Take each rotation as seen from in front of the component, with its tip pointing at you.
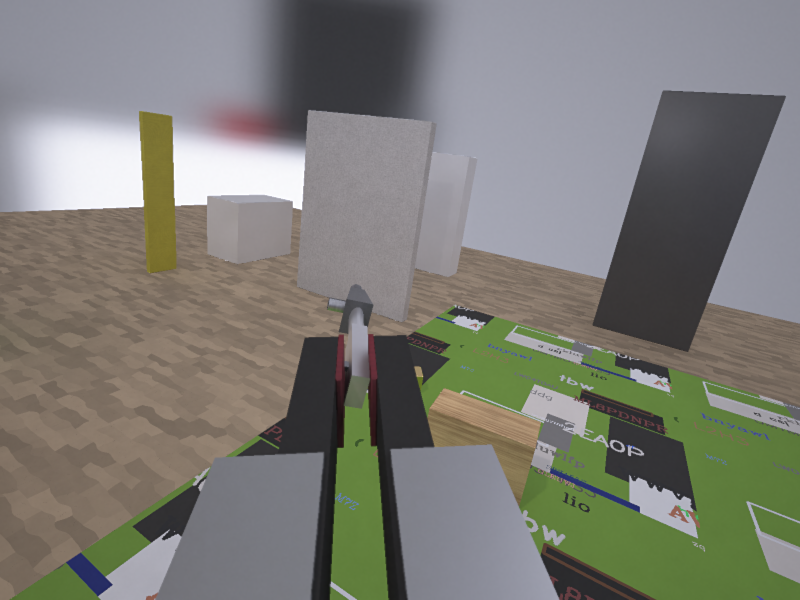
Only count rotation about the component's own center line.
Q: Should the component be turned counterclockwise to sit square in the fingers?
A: no

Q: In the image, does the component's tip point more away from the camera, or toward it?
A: away
